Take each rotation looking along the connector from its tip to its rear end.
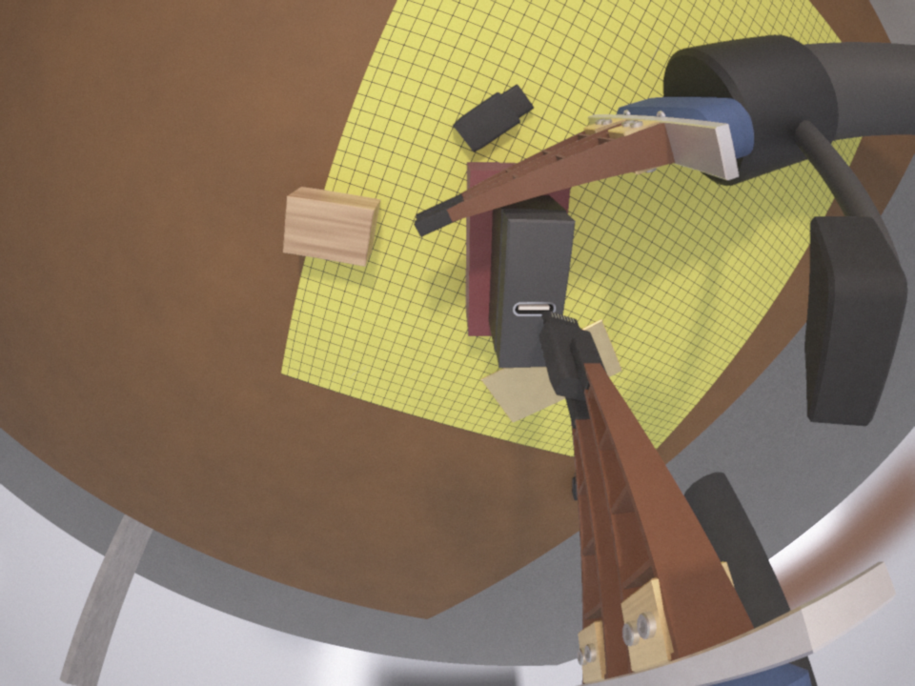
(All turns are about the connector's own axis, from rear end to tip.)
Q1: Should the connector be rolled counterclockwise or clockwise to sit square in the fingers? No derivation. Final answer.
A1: clockwise
